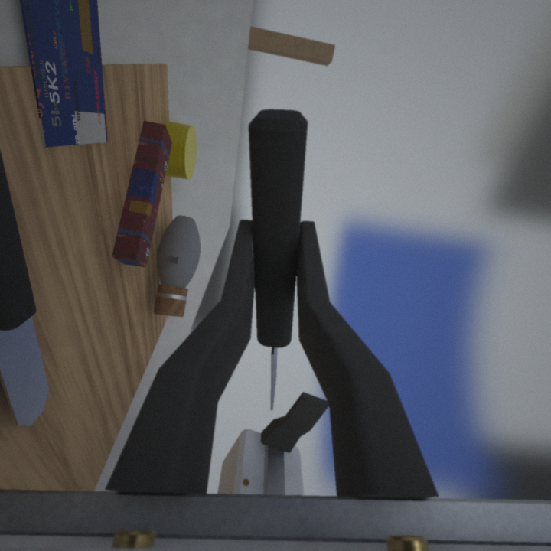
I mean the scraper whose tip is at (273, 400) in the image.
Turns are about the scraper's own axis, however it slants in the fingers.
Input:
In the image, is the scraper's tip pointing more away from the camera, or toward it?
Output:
Away

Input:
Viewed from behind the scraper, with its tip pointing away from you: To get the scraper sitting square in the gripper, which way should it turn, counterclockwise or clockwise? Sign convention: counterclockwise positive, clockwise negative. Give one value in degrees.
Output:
+5.2
